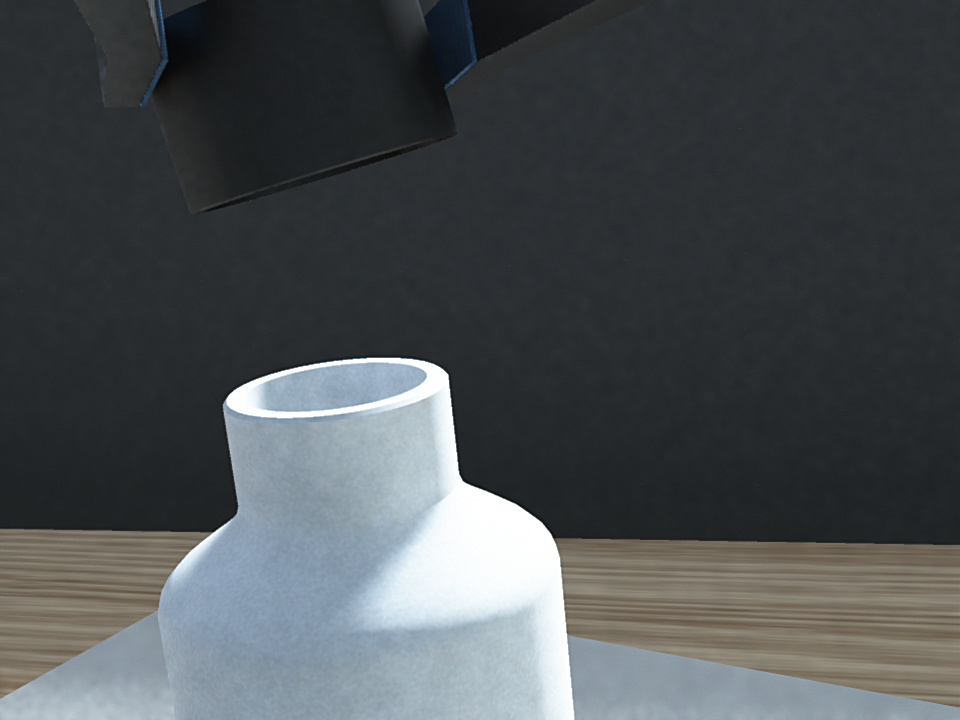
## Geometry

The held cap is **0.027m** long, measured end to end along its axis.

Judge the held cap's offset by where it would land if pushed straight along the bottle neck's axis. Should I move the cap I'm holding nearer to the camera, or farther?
I should move it farther.
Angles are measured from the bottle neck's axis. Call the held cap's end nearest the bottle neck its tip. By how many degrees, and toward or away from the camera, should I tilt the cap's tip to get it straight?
5 degrees, away from the camera.
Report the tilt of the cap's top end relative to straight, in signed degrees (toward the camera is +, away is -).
-5°
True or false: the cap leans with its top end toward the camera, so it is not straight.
False
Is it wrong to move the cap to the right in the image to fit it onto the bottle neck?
Yes
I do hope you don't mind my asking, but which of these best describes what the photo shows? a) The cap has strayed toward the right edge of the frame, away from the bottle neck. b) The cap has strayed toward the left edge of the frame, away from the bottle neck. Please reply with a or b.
a
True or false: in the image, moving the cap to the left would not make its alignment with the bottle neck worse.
True
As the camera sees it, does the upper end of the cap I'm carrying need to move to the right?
Yes
